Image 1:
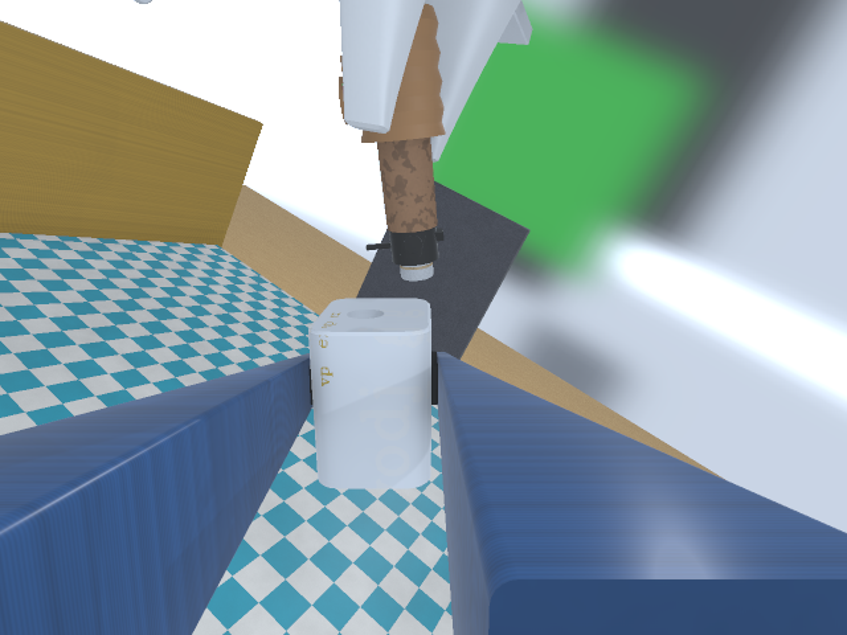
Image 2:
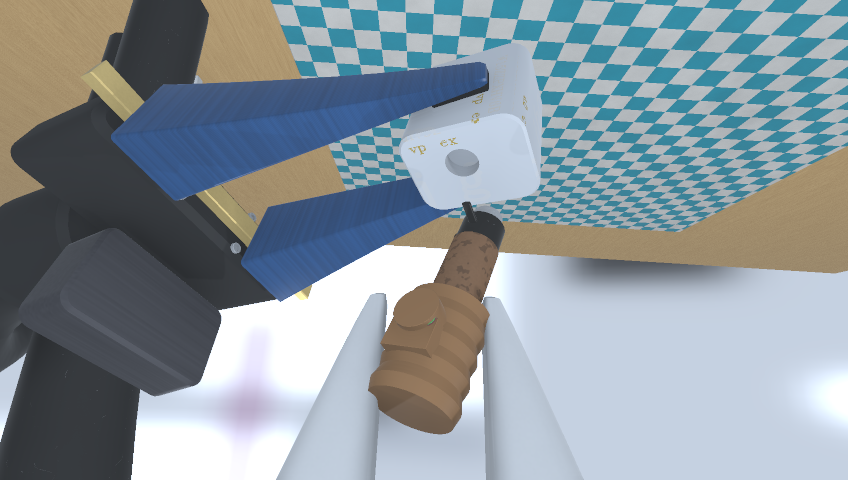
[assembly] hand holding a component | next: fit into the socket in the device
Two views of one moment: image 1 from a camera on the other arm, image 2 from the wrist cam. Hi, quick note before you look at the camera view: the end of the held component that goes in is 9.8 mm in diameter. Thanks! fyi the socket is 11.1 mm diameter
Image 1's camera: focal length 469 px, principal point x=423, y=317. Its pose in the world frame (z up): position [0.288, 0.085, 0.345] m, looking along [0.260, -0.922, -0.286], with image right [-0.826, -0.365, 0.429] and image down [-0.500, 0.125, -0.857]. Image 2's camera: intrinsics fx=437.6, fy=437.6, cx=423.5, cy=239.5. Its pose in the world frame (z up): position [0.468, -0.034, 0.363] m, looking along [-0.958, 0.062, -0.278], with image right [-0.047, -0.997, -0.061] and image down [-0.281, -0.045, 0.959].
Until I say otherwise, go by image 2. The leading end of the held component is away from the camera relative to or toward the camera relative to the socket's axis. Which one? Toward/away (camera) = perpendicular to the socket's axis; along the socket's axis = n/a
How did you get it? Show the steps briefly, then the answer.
Image 2: leading end at x=487, y=216, socket at x=462, y=163
Image 1: leading end at x=417, y=275, socket at x=365, y=313
Let g be the gap along the axis, d the offset away from image 2's camera, and s the offset to the right in image 2
s ≈ 11.1 mm
In image 2 it looks 15.1 mm out along the axis: 0.63 g + 0.77 d - 0.05 s = 15.1
In image 1 it looks 10.9 mm out along the axis: 0.97 g - 0.13 d + 0.21 s = 10.9
Solving: g = 10.4 mm, d = 11.8 mm
Answer: away
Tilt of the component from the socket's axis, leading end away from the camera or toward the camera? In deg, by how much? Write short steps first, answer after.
If it were straight, the component would be seen about 45° from end-on
It's seen about 45° from end-on
Its rear end leans 45 - 45 = 0°
Answer: 0°
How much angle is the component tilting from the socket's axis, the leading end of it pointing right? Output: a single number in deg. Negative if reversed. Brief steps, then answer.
Leading end at x=487, y=216
50 mm back along its center line: x=435, y=346
If it were straight, that would be at x=468, y=357
The difference has a component of 35.0 px left
At about 4.0 px/mm, that's 35.0 / 4.0 = 8.8 mm
Its rear end leans asin(8.8 / 50) = 10° that way, so its leading end points right
Answer: 10
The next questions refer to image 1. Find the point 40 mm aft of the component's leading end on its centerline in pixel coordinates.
x=402, y=133
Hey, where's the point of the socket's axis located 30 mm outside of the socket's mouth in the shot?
x=362, y=209
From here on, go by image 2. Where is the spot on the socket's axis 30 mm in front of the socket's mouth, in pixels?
x=447, y=230
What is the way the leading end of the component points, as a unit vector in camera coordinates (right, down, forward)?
[0.36, -0.69, 0.63]
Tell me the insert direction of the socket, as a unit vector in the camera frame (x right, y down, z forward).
[0.19, -0.74, 0.64]
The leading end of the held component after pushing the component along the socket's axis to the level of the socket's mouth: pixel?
x=490, y=194
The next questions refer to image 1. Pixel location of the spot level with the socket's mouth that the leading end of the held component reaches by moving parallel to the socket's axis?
x=417, y=309
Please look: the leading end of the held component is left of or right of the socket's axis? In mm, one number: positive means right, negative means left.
15.6
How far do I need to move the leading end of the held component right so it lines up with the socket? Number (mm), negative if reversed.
-15.6
